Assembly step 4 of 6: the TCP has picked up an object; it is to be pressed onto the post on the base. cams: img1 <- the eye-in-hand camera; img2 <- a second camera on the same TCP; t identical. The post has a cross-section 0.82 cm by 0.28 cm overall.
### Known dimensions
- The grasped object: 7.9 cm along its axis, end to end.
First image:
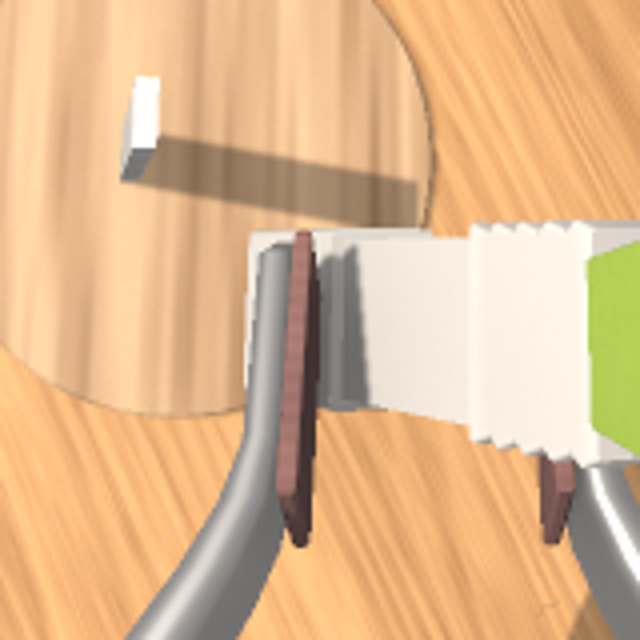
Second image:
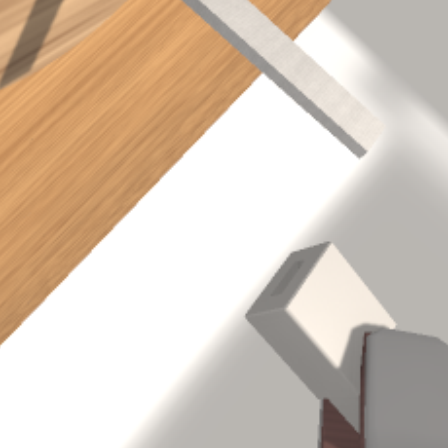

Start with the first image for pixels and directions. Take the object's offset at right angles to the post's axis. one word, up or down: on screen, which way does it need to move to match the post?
up
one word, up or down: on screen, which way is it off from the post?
down
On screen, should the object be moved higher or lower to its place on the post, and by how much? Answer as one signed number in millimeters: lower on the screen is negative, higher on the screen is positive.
+22.0 mm
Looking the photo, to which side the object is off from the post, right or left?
Right
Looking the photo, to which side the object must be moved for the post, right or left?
Left
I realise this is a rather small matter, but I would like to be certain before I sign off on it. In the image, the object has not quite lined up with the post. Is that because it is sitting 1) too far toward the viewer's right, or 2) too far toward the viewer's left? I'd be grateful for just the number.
1
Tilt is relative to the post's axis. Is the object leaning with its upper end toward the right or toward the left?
Its upper end is leaning toward the right.
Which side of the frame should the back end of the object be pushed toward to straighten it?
Left
